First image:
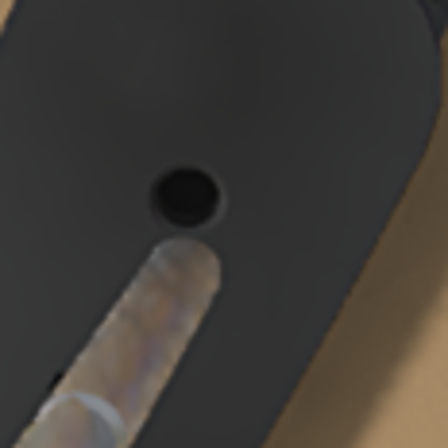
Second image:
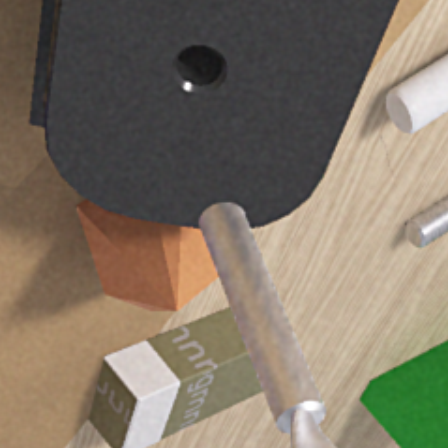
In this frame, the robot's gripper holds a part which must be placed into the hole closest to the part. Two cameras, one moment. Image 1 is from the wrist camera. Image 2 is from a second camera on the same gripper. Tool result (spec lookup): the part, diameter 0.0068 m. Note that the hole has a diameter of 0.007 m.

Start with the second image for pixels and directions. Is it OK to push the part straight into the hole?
No. Tilt the part's rear end 11 degrees left, pivoting on its leading end. Shift the part 3.1 mm to the near side. Then guide it straight in.
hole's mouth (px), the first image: (187, 200)
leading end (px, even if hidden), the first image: (185, 270)
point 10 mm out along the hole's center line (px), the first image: (186, 232)
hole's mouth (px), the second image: (199, 69)
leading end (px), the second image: (220, 217)
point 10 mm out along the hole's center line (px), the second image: (205, 113)
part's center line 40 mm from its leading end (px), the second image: (310, 441)
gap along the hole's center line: 28.3 mm
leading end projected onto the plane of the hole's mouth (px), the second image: (202, 86)
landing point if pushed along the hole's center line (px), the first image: (190, 173)
